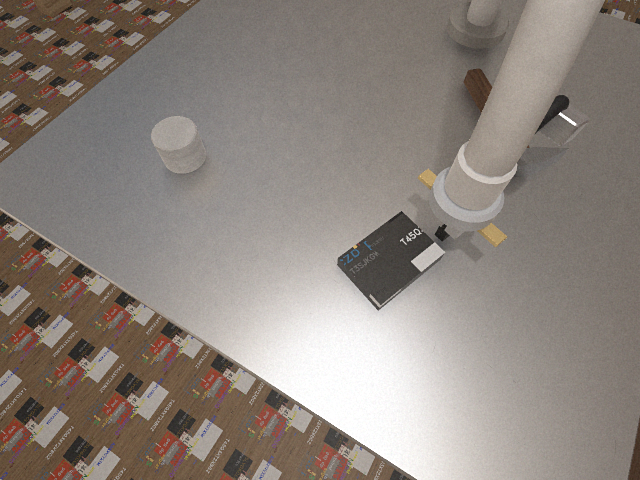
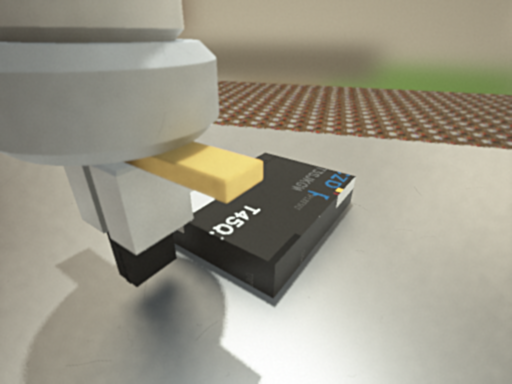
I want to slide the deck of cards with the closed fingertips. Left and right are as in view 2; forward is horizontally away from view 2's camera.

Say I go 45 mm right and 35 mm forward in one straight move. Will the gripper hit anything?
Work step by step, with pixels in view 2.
Path of the gripper's tip: (149, 268) to (255, 220)
Height above the table: 8 mm to 8 mm
After 13 mm, a finger hits the deck of cards at (191, 223).
Answer: Yes.
